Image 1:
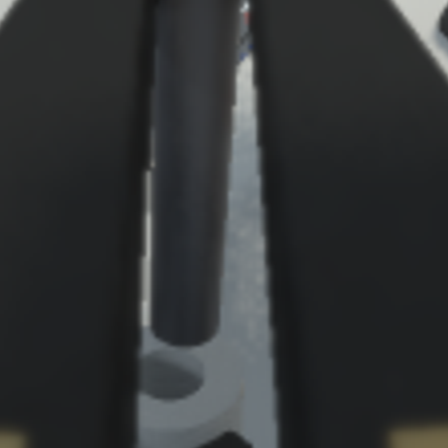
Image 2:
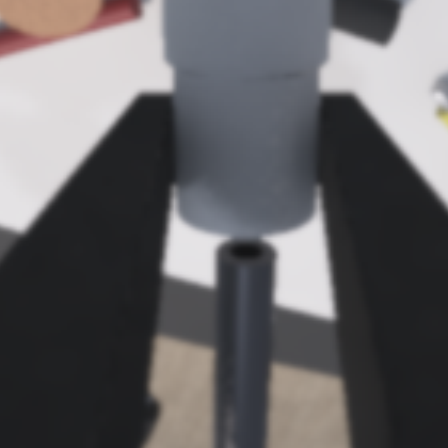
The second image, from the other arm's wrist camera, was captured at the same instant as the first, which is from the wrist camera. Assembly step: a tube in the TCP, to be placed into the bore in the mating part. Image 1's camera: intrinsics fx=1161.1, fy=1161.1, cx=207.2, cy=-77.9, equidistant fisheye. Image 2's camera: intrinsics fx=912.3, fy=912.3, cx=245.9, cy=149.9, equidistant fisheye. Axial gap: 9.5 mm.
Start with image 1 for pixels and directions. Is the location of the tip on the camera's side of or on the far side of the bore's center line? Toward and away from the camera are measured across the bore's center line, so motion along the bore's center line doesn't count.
far side
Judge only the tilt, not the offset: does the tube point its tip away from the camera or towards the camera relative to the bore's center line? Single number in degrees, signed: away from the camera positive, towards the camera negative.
0
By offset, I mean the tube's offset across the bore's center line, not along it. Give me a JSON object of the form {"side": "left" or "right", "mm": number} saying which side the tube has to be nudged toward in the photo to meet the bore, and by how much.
{"side": "left", "mm": 2.5}
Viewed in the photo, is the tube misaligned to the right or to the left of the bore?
Right
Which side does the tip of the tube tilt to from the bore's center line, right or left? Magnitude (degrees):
3 deg left
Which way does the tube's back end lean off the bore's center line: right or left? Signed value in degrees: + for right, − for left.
3
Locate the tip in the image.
(183, 322)
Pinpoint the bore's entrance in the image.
(169, 374)
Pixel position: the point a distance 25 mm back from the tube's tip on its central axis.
(189, 197)
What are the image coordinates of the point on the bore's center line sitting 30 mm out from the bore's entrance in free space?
(164, 232)
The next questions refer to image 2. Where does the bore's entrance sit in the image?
(246, 208)
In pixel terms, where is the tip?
(246, 251)
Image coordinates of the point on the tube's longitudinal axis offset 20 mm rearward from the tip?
(243, 346)
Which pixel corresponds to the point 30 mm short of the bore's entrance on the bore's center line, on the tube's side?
(246, 360)
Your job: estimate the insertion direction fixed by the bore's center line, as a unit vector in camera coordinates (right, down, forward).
[0.00, -0.94, -0.34]
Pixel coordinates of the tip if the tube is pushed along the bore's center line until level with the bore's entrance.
(246, 201)
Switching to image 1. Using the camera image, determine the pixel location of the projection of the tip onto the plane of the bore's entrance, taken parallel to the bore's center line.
(185, 363)
